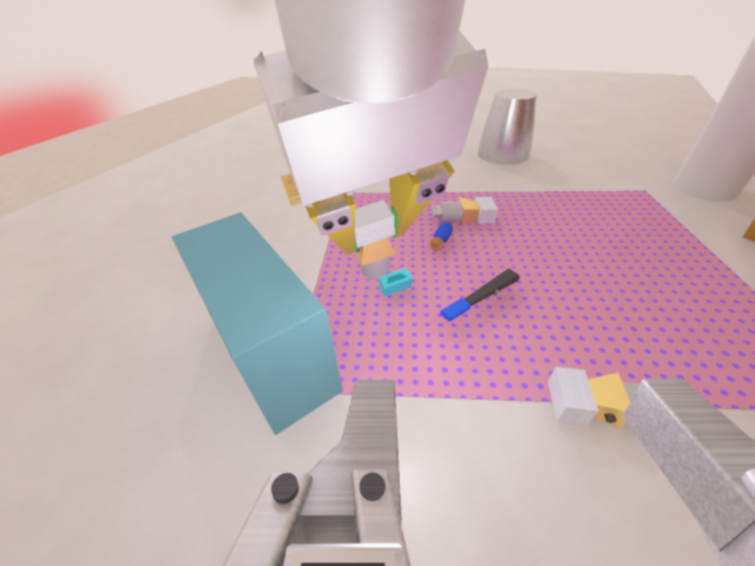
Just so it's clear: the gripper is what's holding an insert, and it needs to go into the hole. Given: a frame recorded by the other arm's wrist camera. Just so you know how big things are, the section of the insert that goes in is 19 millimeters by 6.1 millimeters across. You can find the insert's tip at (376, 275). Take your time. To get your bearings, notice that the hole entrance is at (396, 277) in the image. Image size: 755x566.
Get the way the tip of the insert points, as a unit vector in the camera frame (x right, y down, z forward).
[0.07, 0.58, 0.81]
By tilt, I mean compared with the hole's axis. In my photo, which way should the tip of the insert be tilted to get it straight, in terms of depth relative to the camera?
Toward the camera
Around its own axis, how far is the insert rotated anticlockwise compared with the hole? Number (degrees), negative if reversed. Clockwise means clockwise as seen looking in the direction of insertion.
-3
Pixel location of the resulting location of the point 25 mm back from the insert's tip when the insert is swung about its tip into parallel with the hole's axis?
(377, 253)
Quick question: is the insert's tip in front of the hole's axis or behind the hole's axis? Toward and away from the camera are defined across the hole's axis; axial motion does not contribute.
In front
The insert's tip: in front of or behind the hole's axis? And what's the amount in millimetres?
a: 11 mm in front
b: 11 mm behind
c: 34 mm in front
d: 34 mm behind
a
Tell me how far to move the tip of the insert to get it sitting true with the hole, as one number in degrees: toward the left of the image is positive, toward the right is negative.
6°
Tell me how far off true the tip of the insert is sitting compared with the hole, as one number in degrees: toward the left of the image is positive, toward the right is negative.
-6°
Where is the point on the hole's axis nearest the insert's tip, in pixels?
(397, 266)
